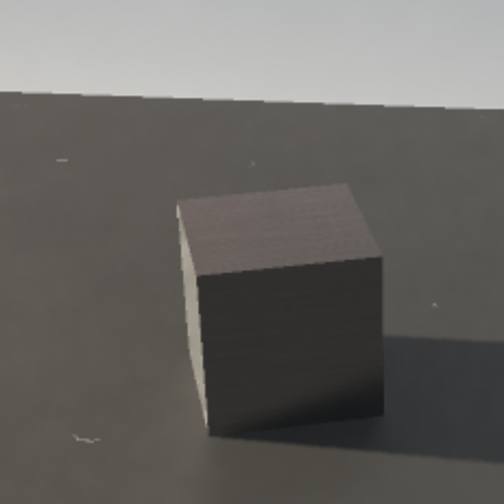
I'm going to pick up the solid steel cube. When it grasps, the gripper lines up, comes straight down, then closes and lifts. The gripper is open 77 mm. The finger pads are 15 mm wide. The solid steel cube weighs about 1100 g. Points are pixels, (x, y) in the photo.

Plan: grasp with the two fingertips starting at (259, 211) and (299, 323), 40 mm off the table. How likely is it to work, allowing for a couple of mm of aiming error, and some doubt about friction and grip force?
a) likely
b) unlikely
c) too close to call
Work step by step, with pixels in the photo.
Way in: clear.
The fingers overlap it by 13 mm from their tips.
Width at the pads: 52 mm
Once gripped, the pads press on it head-on.
Weight: about 1100 g
Center of mass: (279, 307), 1 mm horizontally from the middle of where it's gripped
The pads can hold that.
Answer: a
